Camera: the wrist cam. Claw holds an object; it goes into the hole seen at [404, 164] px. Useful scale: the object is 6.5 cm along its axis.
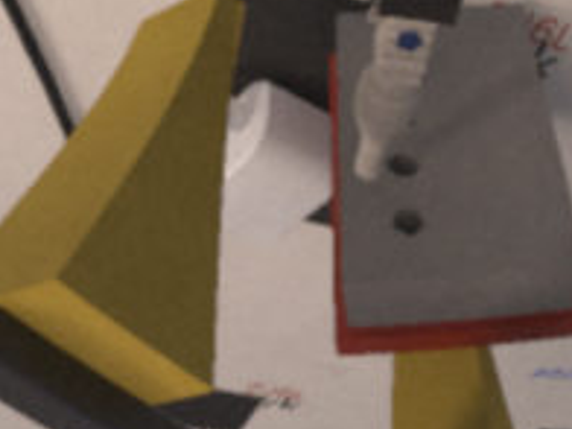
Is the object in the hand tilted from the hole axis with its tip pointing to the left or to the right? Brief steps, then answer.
Tip at x=369, y=170
30 mm back along its center line: x=398, y=56
If it were straight, that would be at x=360, y=53
The difference has a component of 37.6 px to the right
At about 6.01 px/mm, that's 37.6 / 6.01 = 6.3 mm
Its rear end leans asin(6.3 / 30) = 12° that way, so its tip points to the left
Answer: left
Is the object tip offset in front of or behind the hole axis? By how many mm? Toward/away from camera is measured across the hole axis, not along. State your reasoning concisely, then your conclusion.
Tip at x=369, y=170, hole at x=404, y=164
Gap along the axis ≈ 3.1 mm
Pushed straight in, it lands at x=370, y=180
Its miss has a component of 15.0 px toward the viewer
Scale that way ≈ 3.93 px/mm
Offset = 15.0 / 3.93 = 3.8 mm
Answer: in front, 3.8 mm
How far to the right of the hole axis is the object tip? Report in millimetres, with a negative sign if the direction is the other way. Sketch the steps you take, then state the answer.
Tip at x=369, y=170, hole at x=404, y=164
Gap along the axis ≈ 3.1 mm
Pushed straight in, it lands at x=370, y=180
Its miss has a component of 35.4 px to the left
Scale that way ≈ 5.18 px/mm
Offset = 35.4 / 5.18 = 6.8 mm
Answer: -6.8
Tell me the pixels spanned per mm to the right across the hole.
5.1
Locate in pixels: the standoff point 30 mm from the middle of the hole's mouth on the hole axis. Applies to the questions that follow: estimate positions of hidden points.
x=400, y=50
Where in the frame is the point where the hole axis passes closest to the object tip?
x=404, y=153
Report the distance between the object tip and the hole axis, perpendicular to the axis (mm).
7.8 mm
